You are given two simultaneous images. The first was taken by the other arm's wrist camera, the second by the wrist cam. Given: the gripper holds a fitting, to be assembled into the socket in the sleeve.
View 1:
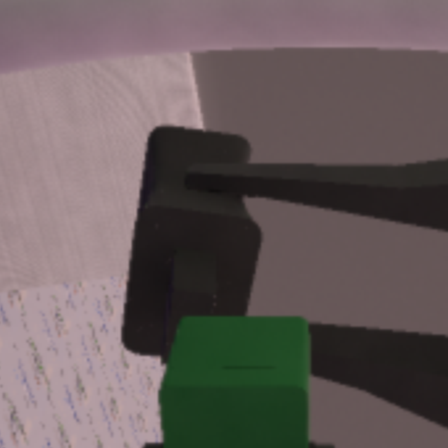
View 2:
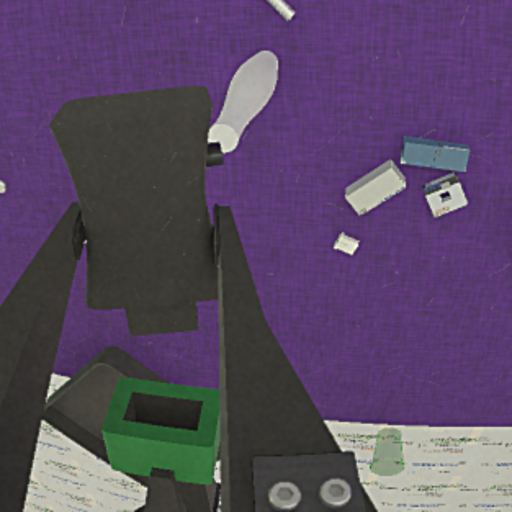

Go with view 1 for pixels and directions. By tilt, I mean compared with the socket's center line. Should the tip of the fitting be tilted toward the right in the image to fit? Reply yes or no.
no

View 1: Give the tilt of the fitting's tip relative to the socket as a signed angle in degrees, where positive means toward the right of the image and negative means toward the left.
+7.7°

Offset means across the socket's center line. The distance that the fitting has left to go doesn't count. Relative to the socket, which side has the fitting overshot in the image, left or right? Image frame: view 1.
Left

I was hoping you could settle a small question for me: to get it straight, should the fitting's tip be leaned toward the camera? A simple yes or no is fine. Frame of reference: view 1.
Yes

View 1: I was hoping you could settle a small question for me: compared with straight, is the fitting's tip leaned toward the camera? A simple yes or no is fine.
No
